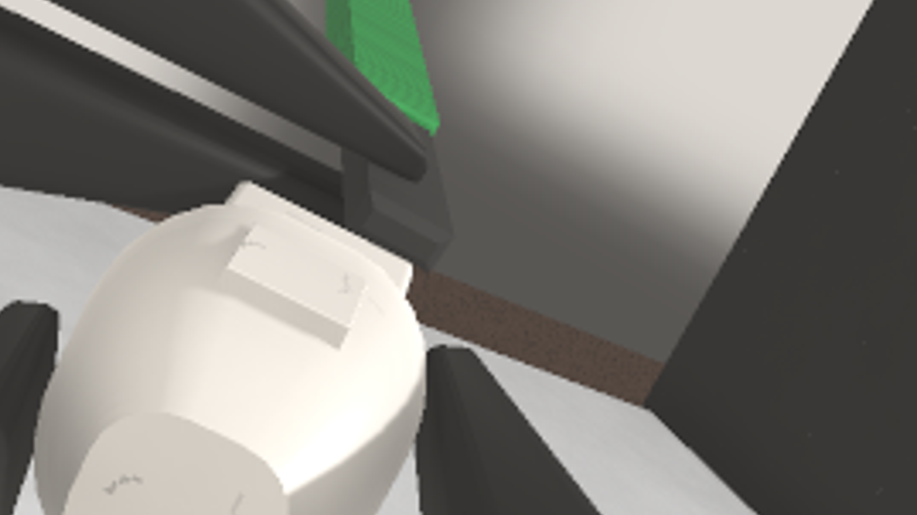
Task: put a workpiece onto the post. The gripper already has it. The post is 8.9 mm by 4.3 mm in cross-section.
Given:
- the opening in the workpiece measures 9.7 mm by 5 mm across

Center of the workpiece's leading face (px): (300, 278)
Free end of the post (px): (400, 236)
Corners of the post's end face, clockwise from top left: (374, 208), (439, 244), (426, 263), (361, 228)
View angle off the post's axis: 22 degrees
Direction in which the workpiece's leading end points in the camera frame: [0.09, -0.24, 0.97]
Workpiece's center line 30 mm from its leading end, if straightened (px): (297, 463)
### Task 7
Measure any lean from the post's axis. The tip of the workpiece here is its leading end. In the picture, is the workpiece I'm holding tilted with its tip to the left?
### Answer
No
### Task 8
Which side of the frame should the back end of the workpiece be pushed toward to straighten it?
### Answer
Right
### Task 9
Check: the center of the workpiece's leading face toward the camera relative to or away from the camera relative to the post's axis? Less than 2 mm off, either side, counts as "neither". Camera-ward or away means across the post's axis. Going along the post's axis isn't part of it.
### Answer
neither
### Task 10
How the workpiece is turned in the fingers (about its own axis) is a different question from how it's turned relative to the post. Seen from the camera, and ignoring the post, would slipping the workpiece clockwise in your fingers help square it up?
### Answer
No
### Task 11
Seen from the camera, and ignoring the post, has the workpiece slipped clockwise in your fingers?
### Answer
Yes
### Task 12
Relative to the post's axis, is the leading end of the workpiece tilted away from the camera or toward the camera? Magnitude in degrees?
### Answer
Away, 4 degrees
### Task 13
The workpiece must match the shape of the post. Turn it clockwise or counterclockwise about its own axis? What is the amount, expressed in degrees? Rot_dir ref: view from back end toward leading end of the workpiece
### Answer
Clockwise, 6 degrees
